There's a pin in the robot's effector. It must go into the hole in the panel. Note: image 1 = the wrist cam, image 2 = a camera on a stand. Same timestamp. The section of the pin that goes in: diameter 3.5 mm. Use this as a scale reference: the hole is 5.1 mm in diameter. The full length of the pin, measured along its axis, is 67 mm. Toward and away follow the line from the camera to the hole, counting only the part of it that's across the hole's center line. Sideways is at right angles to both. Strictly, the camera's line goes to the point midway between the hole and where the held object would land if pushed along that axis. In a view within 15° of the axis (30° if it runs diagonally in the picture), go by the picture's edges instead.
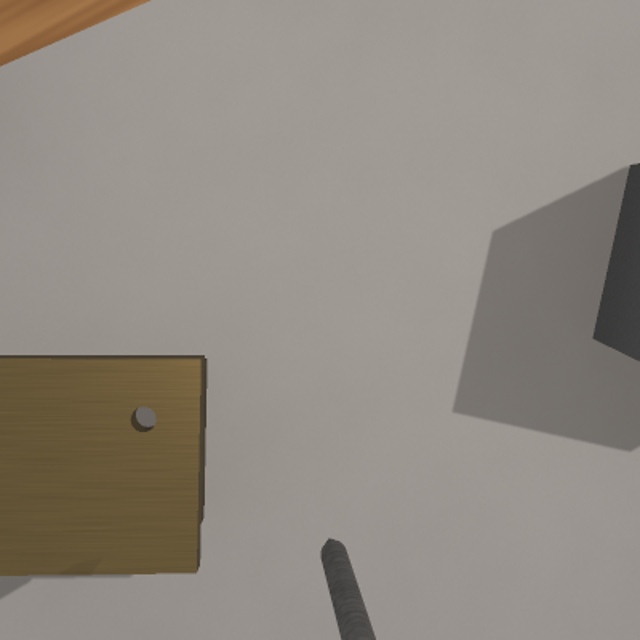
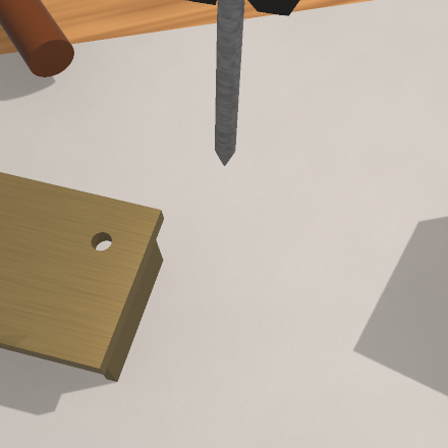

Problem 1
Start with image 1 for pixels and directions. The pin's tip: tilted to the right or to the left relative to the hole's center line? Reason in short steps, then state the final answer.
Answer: Tip at (329, 540)
20 mm back along its center line: (346, 598)
If it were straight, that would be at (327, 599)
The difference has a component of 18.8 px to the right
At about 8.45 px/mm, that's 18.8 / 8.45 = 2.2 mm
Its tail end leans asin(2.2 / 20) = 6° that way, so its tip points to the left
So: left

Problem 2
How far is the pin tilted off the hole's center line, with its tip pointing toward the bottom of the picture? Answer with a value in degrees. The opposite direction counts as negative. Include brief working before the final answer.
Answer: Tip at (329, 540)
20 mm back along its center line: (346, 598)
If it were straight, that would be at (327, 599)
The difference has a component of 0.7 px toward the top of the picture
At about 8.62 px/mm, that's 0.7 / 8.62 = 0.1 mm
Its tail end leans asin(0.1 / 20) = 0° that way
So: 0

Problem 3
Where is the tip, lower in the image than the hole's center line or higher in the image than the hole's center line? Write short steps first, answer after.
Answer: Tip at (329, 540), hole at (143, 419)
Gap along the axis ≈ 57.2 mm
Pushed straight in, it lands at (332, 440)
Its miss has a component of 23.1 px toward the bottom of the picture
Scale that way ≈ 5.02 px/mm
Offset = 23.1 / 5.02 = 4.6 mm
So: lower
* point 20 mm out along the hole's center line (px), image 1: (119, 444)
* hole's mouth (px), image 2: (101, 241)
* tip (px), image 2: (224, 164)
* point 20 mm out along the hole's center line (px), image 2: (81, 201)
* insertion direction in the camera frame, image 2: [-0.01, 0.45, 0.89]
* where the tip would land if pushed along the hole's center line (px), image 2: (245, 292)
